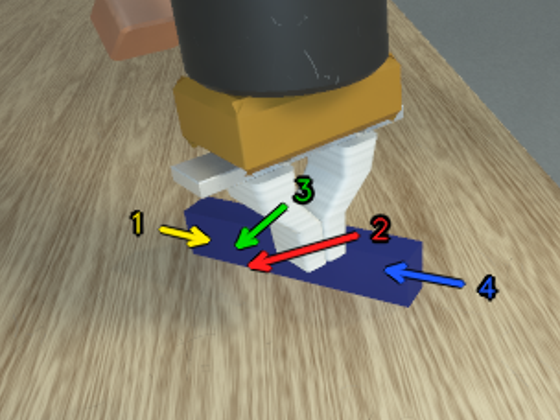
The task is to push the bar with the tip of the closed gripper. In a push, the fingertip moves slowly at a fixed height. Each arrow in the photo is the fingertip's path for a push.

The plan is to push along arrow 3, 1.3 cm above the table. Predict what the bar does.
It slides, and turns counterclockwise by about 30° (seen from above).
